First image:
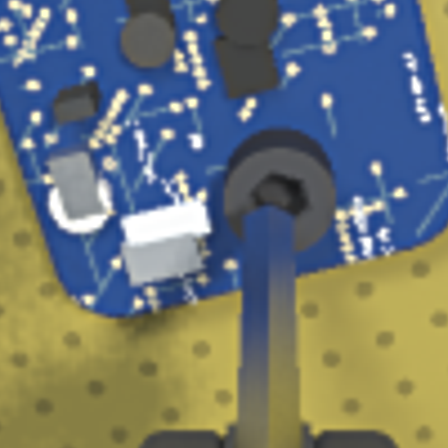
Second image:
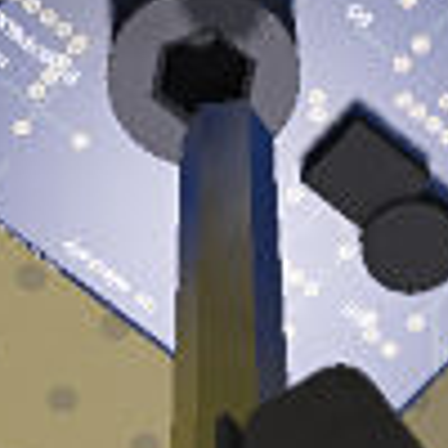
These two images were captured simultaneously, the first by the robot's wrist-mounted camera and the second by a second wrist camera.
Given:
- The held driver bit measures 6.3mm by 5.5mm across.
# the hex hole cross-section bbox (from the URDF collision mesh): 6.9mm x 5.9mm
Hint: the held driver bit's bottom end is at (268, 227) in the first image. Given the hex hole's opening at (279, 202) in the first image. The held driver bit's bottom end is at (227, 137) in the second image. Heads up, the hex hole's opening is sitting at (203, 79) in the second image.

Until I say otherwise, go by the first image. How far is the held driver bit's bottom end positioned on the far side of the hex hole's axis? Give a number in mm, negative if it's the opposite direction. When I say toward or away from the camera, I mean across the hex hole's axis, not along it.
-1.0

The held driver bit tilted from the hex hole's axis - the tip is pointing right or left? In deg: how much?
0°

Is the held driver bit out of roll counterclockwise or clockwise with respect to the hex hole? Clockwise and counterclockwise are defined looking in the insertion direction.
Clockwise

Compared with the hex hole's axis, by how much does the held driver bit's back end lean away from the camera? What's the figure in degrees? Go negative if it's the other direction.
0
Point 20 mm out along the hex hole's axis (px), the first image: (281, 264)
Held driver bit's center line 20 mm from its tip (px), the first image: (268, 298)
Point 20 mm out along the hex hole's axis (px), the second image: (201, 190)
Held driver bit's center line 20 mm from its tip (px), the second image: (228, 262)
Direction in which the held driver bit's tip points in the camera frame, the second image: [0.00, -0.36, 0.93]
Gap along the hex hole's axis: 11.1 mm
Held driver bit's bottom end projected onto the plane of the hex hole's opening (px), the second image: (226, 78)
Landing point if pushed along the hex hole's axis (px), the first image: (268, 195)

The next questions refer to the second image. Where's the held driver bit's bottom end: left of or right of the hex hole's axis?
Right

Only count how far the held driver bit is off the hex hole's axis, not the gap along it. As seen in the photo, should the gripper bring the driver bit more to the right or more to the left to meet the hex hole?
It should bring it more to the left.
